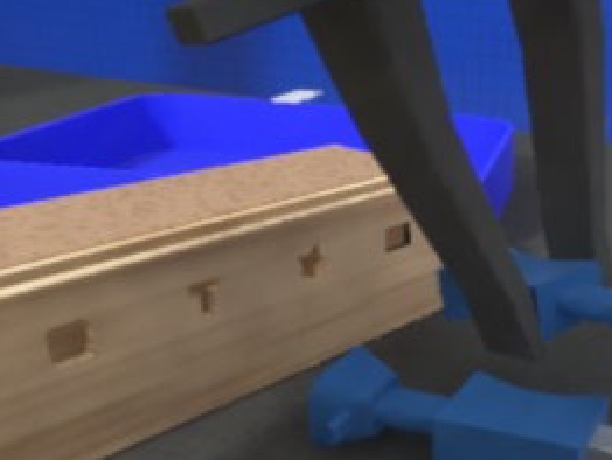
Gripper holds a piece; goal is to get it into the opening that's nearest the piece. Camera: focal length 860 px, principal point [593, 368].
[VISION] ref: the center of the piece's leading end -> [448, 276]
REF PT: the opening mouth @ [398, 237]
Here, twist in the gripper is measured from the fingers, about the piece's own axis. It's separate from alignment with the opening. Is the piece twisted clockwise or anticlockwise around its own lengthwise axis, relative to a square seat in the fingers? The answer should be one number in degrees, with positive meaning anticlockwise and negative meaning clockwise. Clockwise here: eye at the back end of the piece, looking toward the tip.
-13
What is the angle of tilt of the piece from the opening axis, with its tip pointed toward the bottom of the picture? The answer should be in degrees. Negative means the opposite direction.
5
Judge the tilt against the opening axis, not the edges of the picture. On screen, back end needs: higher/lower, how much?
Lower, 5°
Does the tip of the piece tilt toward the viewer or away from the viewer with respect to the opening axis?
Away
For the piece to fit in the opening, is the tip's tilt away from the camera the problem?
Yes
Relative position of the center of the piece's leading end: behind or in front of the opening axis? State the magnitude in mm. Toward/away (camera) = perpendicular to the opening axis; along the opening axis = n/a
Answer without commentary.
5.4 mm in front
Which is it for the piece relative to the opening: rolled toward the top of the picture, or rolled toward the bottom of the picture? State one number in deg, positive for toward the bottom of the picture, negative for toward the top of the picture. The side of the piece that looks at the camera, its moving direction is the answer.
1
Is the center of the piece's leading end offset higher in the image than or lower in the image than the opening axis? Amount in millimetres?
6.5 mm lower
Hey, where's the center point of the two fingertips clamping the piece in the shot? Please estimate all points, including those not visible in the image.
[552, 319]
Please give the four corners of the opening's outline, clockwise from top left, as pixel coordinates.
[384, 229], [410, 221], [410, 244], [385, 253]
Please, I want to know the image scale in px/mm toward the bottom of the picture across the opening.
3.5
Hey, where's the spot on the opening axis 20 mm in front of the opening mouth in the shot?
[451, 252]
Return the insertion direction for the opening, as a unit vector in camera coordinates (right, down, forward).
[-0.85, -0.29, 0.45]
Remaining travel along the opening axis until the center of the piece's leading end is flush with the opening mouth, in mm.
25.5 mm
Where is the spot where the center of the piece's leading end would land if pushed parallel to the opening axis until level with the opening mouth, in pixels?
[379, 255]
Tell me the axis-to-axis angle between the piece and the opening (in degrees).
10
